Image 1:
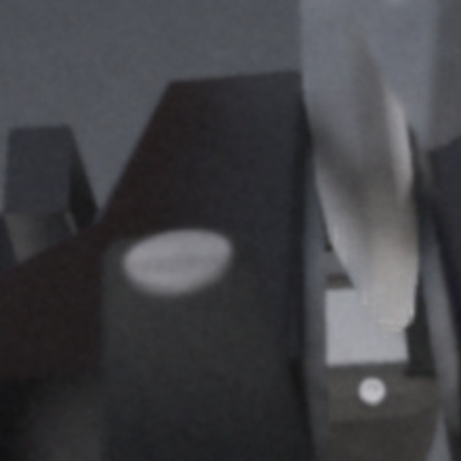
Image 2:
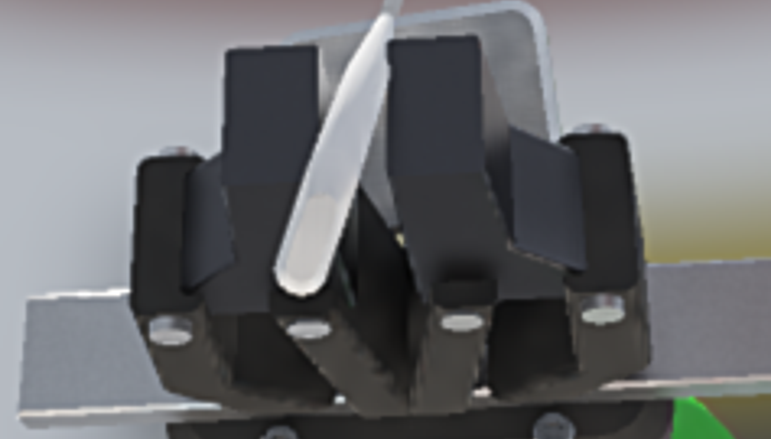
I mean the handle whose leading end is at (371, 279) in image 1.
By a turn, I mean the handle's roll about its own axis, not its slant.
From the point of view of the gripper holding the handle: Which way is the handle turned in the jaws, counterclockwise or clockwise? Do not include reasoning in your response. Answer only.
Counterclockwise
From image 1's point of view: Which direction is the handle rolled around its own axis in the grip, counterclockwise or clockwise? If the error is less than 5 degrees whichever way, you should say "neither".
Counterclockwise
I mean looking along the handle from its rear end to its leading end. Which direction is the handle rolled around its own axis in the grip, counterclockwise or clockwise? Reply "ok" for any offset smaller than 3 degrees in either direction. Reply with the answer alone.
Counterclockwise
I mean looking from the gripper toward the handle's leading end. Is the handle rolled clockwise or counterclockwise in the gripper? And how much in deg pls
Counterclockwise, 23 degrees
